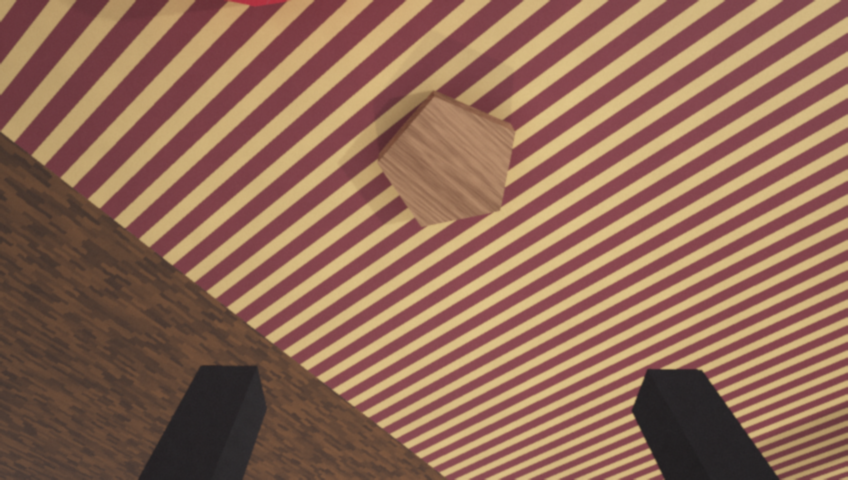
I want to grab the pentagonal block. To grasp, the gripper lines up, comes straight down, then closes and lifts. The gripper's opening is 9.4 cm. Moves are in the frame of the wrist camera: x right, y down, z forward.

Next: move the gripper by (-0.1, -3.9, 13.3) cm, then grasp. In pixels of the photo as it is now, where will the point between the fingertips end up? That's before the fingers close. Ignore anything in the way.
(435, 236)

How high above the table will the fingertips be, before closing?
0.6 cm

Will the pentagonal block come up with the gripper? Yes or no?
No

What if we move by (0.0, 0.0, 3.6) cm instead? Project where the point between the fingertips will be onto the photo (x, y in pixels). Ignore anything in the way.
(445, 350)

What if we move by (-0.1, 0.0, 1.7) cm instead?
(443, 365)

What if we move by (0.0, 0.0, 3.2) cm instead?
(445, 352)

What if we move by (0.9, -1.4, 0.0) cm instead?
(488, 327)
